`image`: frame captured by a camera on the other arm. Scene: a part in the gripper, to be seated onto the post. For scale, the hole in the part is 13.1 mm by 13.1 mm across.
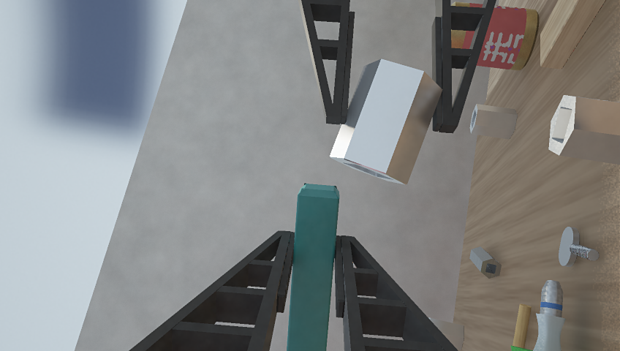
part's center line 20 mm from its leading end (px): (389, 111)
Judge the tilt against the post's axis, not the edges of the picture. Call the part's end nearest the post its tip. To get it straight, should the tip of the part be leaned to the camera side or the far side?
Lean it 12° to the far side.
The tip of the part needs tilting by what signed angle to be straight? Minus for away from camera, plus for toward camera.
-12°
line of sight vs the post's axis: 80°
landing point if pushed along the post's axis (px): (365, 190)
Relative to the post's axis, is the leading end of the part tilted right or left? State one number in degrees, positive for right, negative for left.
-16
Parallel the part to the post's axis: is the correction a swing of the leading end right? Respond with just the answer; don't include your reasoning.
yes
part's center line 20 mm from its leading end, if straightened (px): (373, 106)
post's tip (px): (319, 187)
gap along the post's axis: 6.2 mm
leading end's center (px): (367, 170)
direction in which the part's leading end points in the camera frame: [-0.35, 0.93, -0.02]
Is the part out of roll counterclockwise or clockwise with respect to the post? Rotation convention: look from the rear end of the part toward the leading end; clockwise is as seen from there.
counterclockwise
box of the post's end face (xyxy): [301, 182, 336, 191]
